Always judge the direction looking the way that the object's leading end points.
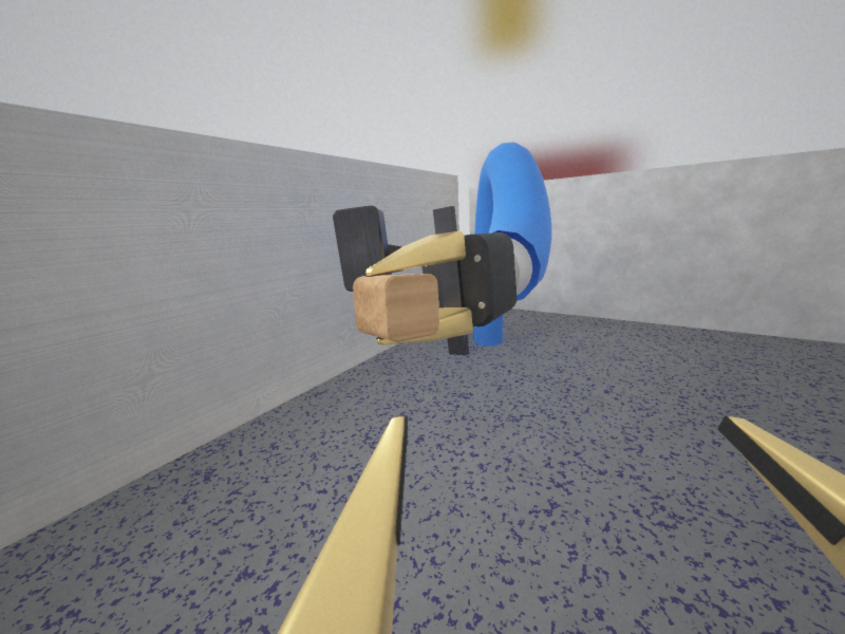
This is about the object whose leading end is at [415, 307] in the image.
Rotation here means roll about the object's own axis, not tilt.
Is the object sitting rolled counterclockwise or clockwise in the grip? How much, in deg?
counterclockwise, 5 degrees
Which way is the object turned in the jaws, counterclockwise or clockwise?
counterclockwise
